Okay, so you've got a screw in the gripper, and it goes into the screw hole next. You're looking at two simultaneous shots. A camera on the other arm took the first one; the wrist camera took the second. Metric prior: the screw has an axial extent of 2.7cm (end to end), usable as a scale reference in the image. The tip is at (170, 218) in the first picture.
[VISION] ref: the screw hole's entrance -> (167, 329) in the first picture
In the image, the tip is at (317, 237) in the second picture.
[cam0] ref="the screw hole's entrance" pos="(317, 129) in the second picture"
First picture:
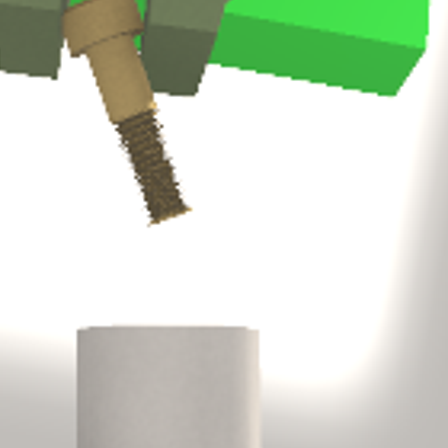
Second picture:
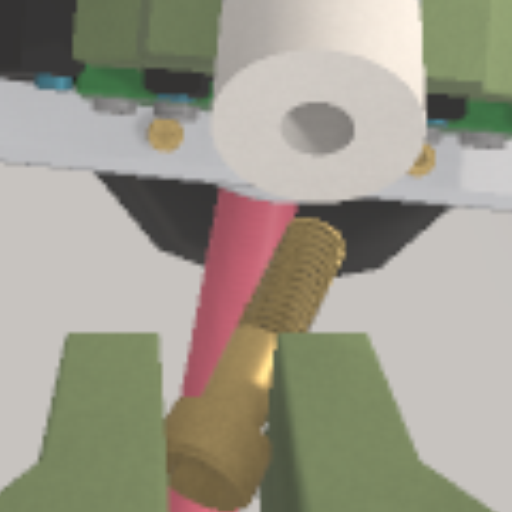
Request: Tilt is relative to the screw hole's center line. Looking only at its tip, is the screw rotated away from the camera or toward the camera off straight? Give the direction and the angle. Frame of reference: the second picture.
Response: Toward the camera, 6°
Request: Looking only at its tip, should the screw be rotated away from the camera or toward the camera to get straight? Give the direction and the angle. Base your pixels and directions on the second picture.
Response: Away from the camera, 6°
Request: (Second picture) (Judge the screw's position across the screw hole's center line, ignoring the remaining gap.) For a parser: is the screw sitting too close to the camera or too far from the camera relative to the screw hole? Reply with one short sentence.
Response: It is too far from the camera.
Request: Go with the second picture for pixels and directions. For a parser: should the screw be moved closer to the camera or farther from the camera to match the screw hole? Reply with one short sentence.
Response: It should be moved closer to the camera.
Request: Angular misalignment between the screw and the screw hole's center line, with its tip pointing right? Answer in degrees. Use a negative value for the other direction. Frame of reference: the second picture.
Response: 20
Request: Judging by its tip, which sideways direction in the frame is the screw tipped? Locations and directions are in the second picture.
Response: Right
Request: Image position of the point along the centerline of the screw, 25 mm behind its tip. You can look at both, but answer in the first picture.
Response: (98, 15)
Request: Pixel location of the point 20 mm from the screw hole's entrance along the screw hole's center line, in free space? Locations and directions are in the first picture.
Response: (166, 159)
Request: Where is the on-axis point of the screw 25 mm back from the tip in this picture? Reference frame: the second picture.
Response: (205, 466)
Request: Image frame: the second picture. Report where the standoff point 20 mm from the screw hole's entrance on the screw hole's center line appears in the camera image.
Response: (313, 289)
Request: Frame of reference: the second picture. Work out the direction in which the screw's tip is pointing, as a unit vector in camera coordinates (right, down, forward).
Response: [0.45, -0.66, 0.61]
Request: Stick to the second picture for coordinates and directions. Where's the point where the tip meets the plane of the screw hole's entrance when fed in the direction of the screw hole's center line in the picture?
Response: (319, 139)
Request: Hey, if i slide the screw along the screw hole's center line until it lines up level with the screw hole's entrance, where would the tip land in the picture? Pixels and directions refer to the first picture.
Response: (171, 329)
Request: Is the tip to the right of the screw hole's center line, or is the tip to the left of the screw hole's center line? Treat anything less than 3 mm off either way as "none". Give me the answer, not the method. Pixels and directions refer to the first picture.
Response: none
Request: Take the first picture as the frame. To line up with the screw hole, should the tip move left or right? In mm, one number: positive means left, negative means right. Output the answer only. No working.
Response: 0
